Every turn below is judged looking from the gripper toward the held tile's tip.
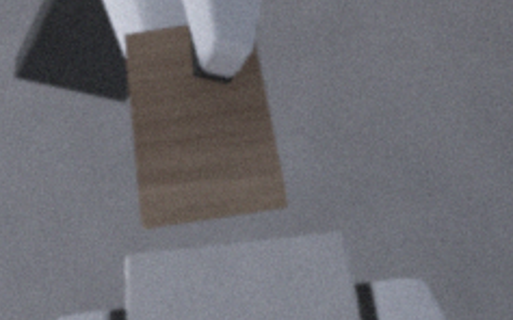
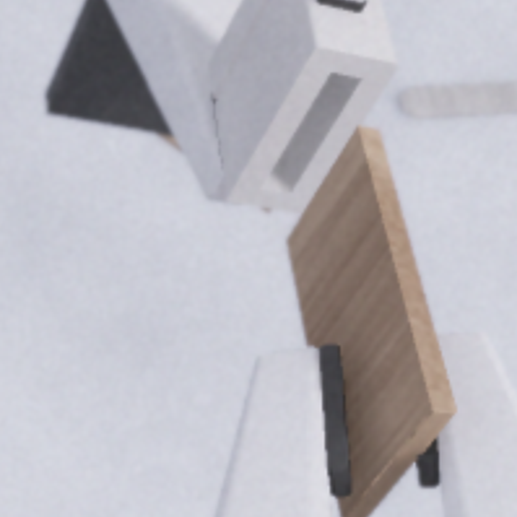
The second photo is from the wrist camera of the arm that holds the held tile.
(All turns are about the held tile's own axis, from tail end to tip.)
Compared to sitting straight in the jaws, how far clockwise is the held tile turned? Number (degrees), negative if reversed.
30
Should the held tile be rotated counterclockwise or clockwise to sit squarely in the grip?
Counterclockwise
